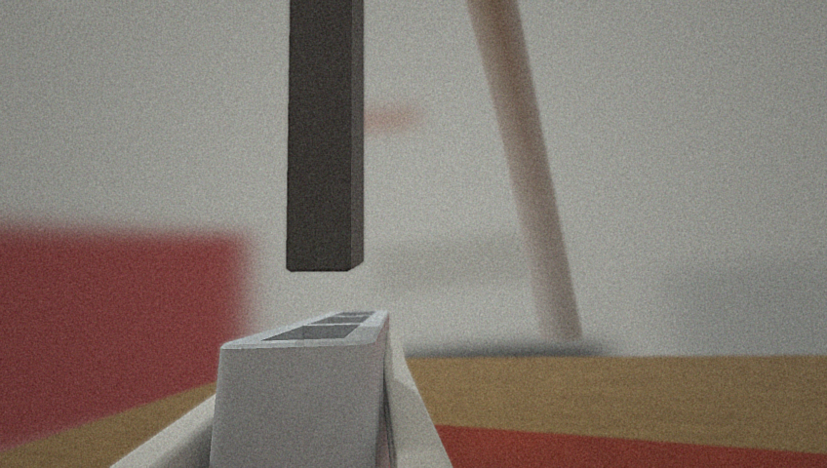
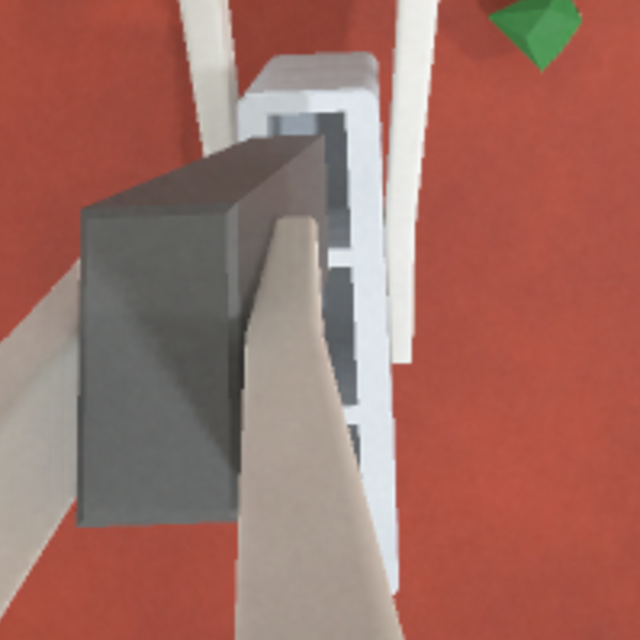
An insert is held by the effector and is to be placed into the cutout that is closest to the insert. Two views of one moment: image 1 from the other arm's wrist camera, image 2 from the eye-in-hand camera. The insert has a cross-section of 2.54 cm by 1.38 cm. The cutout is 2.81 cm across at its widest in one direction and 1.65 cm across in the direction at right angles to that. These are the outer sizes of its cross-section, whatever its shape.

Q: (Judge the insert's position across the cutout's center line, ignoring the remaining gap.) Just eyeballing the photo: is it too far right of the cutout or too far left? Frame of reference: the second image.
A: It's too far left.
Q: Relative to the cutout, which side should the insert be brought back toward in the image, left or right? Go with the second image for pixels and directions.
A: Right
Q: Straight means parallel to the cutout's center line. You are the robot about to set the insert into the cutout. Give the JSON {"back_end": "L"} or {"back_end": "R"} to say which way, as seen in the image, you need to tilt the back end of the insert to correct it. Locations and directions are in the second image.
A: {"back_end": "R"}
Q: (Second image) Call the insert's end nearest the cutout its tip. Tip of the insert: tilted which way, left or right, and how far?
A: 4° to the right
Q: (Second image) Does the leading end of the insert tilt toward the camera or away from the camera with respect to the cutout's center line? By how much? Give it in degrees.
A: away, 8 deg
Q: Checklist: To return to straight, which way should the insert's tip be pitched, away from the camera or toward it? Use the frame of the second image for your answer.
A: The tip should be pitched 8° toward the camera.
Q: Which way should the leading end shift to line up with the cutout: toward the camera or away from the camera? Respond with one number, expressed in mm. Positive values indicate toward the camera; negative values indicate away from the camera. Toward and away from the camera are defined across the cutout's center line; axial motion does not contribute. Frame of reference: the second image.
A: 0.8
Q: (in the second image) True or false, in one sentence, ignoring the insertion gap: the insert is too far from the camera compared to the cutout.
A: True, it is too far from the camera.
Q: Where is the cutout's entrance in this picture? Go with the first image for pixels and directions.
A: (319, 330)
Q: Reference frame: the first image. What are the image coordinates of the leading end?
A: (331, 267)
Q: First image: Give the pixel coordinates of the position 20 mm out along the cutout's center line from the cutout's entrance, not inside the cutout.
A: (322, 249)
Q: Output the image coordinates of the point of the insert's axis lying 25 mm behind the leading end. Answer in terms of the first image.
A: (331, 170)
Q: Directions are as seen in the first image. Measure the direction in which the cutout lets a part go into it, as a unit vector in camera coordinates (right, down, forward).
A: [0.02, 0.98, -0.20]
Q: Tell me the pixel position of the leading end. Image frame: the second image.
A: (291, 203)
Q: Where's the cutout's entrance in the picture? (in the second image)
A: (308, 181)
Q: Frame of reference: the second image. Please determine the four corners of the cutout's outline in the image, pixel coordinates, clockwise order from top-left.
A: (266, 114), (345, 111), (351, 248), (271, 252)
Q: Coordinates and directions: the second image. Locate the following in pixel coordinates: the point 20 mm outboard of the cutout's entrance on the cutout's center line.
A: (301, 209)
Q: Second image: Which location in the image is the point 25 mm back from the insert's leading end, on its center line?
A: (275, 221)
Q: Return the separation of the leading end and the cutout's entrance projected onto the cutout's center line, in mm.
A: 15.3 mm
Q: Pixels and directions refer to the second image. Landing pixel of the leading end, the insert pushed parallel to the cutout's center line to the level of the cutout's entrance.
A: (297, 182)
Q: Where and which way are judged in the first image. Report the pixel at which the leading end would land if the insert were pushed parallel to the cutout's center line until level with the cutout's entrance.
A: (329, 330)
